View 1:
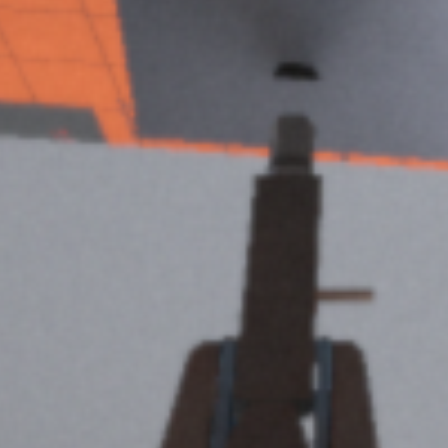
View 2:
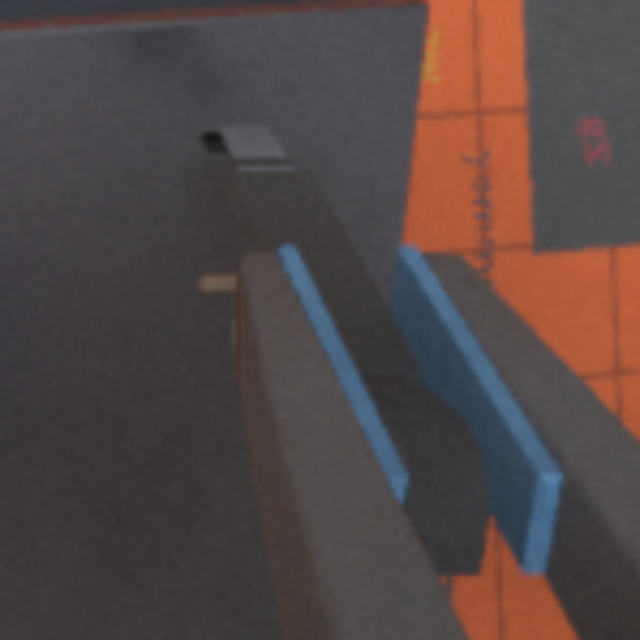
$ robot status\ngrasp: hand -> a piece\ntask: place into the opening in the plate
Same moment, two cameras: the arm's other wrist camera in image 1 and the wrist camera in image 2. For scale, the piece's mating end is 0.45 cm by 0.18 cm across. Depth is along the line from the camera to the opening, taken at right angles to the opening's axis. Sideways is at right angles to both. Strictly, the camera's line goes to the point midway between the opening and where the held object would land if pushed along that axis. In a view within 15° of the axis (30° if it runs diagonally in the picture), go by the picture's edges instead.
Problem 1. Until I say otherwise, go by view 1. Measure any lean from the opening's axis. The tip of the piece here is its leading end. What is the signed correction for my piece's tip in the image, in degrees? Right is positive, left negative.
6°
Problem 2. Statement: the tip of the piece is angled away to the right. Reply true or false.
false
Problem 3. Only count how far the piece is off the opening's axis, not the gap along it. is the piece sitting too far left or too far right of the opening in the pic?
too far right
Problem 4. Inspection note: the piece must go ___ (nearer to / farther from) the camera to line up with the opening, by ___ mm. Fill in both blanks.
Nearer to, 3 mm
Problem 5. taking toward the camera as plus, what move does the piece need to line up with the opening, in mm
+3 mm
